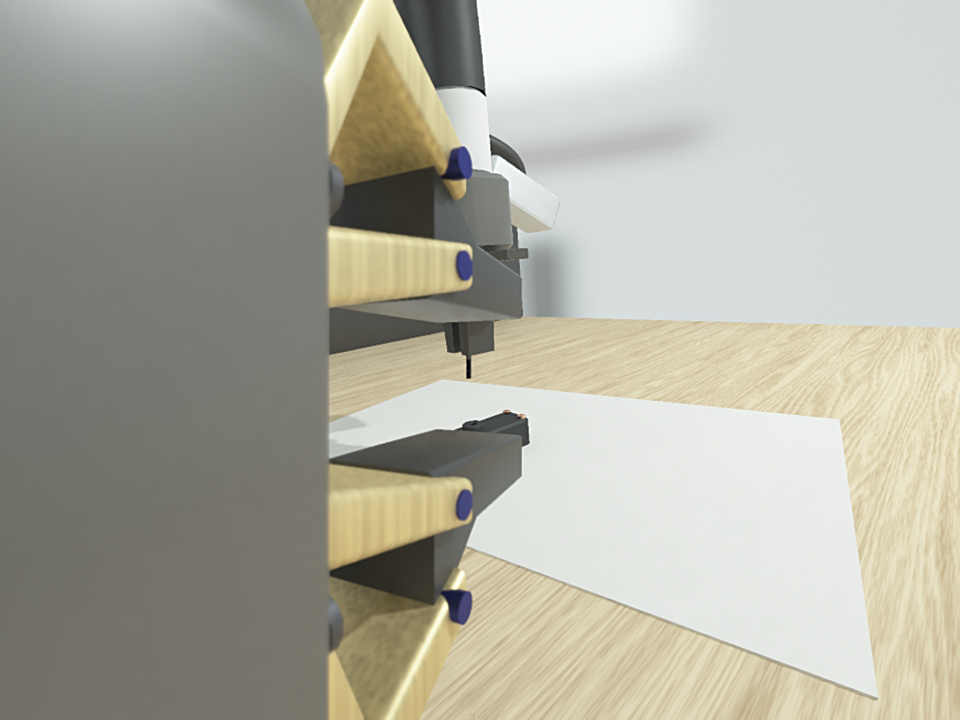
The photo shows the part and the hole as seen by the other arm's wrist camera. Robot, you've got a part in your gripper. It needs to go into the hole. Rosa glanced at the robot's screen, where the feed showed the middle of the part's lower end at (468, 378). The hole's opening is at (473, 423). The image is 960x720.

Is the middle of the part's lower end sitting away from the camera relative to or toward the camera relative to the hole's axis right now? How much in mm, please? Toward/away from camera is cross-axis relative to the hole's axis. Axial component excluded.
toward, 0.1 mm

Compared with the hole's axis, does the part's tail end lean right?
yes

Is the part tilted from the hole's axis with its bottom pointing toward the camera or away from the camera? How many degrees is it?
Hard to tell from this view: probably between 1° toward and 32° away. A closer look or another angle would help.

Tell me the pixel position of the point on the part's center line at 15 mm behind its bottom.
(468, 358)

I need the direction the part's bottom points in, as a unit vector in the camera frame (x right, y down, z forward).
[-0.01, 0.95, 0.33]

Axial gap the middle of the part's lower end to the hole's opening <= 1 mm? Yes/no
no

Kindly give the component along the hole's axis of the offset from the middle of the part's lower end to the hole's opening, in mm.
34.2 mm

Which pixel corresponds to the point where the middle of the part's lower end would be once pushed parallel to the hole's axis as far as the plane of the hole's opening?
(472, 423)
